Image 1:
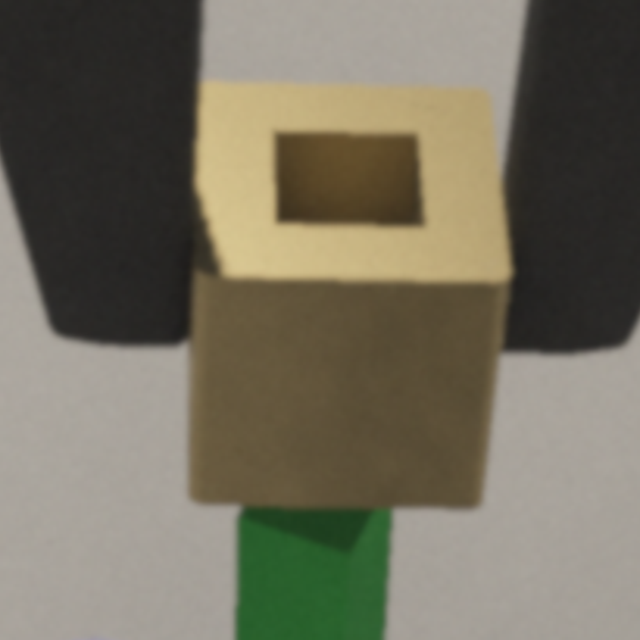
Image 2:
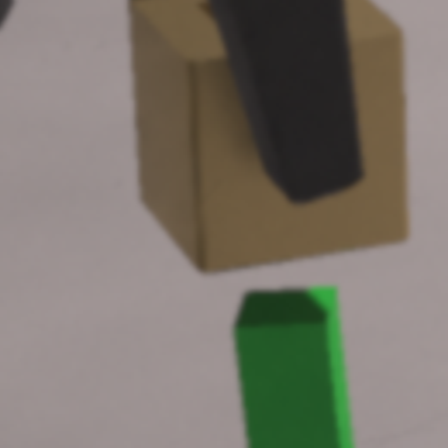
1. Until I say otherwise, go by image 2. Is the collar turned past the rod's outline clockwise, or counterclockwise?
counterclockwise
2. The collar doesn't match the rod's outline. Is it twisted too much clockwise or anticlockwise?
anticlockwise
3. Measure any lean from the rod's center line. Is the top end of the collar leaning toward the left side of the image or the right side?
Right side
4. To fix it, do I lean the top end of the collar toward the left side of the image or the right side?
Left side
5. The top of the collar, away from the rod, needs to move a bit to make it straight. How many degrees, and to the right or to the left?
4° to the left
